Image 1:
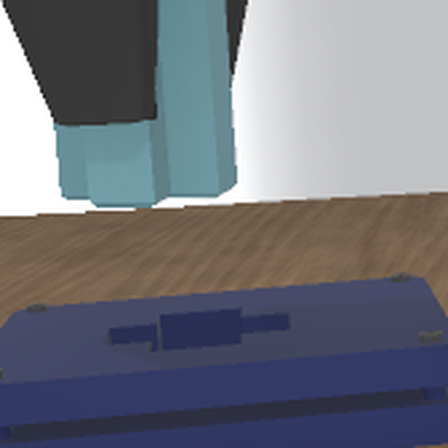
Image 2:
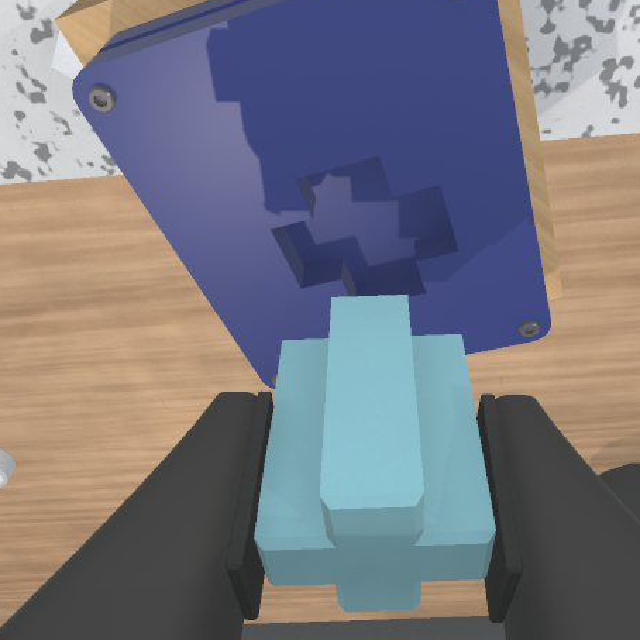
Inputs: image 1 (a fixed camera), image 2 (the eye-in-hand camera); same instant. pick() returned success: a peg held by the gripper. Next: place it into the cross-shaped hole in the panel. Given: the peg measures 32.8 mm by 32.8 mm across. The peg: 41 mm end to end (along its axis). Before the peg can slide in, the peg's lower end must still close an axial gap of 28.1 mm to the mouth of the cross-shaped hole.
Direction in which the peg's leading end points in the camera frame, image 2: [-0.02, -0.66, 0.76]
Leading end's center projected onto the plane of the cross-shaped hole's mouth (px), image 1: (163, 331)
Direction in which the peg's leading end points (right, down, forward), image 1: [0.04, 0.98, 0.20]

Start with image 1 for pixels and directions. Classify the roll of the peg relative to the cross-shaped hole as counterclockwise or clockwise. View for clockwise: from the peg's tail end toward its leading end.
Clockwise
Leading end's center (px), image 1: (150, 195)
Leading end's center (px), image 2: (373, 357)
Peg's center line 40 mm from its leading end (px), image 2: (376, 561)

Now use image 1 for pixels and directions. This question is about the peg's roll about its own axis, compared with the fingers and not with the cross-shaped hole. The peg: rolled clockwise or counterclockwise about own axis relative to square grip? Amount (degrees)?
Counterclockwise, 2°
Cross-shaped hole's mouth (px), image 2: (365, 240)
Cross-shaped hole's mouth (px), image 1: (197, 328)
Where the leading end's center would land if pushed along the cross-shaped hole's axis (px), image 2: (374, 264)

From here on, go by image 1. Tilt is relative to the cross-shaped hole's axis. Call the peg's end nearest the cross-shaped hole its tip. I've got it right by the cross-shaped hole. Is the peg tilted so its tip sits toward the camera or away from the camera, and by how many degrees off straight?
Tip away from the camera, 2°

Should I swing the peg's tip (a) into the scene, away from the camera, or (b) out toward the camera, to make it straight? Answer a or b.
b
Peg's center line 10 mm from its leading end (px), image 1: (146, 145)
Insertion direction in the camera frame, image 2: [0.01, -0.67, 0.74]
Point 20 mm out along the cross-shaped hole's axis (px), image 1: (189, 232)

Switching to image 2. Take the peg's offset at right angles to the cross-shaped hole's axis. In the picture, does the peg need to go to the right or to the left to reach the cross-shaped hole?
It needs to go to the left.

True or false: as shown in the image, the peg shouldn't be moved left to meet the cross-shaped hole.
False
